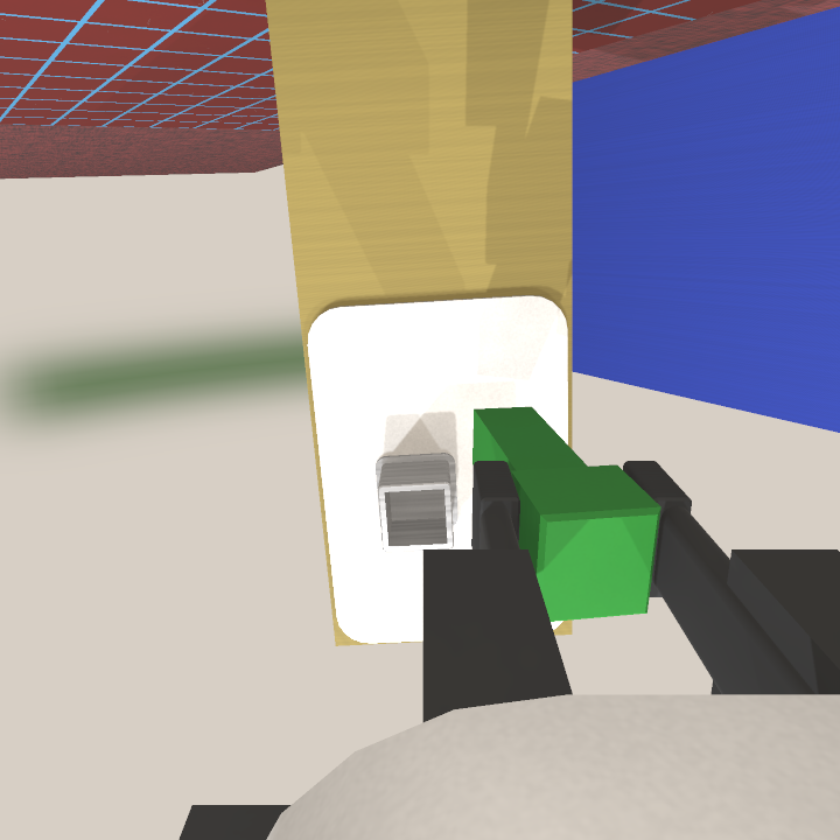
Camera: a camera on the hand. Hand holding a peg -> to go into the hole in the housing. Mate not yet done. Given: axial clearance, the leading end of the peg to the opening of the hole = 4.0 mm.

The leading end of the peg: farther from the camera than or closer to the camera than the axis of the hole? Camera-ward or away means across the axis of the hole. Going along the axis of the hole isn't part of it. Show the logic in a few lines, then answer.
Leading end at [501, 435], hole at [416, 518]
Gap along the axis ≈ 4.0 mm
Pushed straight in, it lands at [500, 431]
Its miss has a component of 76.6 px closer to the camera
Scale that way ≈ 3.22 px/mm
Offset = 76.6 / 3.22 = 23.8 mm
So: Closer

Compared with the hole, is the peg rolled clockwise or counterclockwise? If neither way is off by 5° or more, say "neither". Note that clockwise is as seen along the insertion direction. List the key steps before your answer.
Across its leading end, its midline runs from [473, 437] to [530, 434]
Matched to the hole, that would run from [473, 438] to [530, 432]
So it's rolled about 3° clockwise
So: neither

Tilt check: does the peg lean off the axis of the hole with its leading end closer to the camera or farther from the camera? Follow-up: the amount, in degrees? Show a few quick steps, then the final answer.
Leading end at [501, 435]
50 mm back along its center line: [560, 517]
If it were straight, that would be at [526, 506]
The difference has a component of 16.0 px farther from the camera
At about 4.33 px/mm, that's 16.0 / 4.33 = 3.7 mm
Its tail end leans asin(3.7 / 50) = 4° that way, so its leading end points closer to the camera
So: 4° closer

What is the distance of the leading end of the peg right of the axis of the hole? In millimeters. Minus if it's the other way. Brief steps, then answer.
Leading end at [501, 435], hole at [416, 518]
Gap along the axis ≈ 4.0 mm
Pushed straight in, it lands at [500, 431]
Its miss has a component of 93.7 px right
Scale that way ≈ 3.44 px/mm
Offset = 93.7 / 3.44 = 27.2 mm
So: 27.2

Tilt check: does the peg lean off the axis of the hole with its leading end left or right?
Left

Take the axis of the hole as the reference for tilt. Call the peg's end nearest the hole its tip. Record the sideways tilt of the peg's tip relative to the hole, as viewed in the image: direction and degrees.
Left, 8°

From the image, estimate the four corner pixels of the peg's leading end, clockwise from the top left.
[473, 409], [531, 406], [528, 461], [472, 464]

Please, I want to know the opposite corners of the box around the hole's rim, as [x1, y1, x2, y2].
[384, 489, 447, 546]

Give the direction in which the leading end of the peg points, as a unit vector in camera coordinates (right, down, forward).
[-0.15, -0.33, 0.93]

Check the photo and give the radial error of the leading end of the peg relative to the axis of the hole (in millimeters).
36.2
